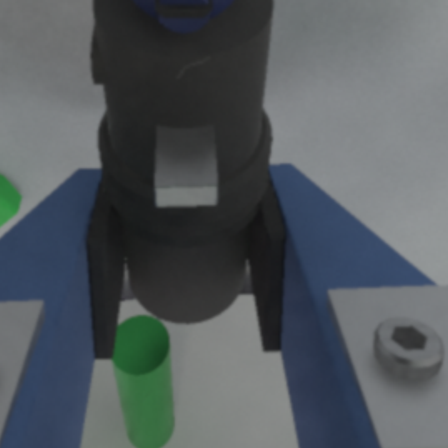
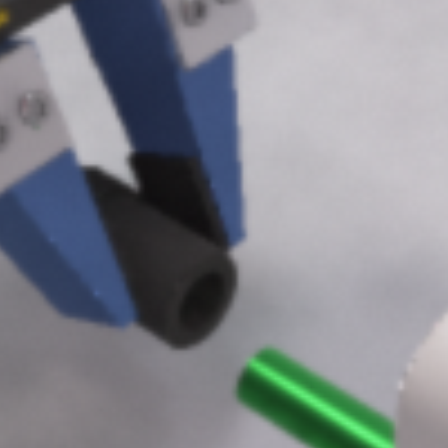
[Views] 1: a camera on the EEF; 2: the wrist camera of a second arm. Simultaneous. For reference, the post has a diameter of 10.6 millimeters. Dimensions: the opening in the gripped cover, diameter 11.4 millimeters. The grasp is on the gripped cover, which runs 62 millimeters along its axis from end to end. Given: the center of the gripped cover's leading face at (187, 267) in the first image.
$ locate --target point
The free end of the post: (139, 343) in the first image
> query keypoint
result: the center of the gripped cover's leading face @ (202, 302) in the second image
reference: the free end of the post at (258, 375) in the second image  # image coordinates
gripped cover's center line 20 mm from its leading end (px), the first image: (186, 189)
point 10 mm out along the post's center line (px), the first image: (136, 316)
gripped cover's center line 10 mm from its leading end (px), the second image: (159, 275)
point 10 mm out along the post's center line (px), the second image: (212, 346)
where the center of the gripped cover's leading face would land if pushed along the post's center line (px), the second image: (292, 358)
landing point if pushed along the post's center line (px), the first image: (188, 328)
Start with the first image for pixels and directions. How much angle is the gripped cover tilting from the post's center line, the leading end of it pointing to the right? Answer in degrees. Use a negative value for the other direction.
0.0
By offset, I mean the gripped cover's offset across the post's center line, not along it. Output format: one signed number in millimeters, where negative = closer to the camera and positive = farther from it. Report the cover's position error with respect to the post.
2
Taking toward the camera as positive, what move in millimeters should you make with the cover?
2 mm
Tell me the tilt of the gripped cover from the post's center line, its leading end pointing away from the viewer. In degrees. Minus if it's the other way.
0.0
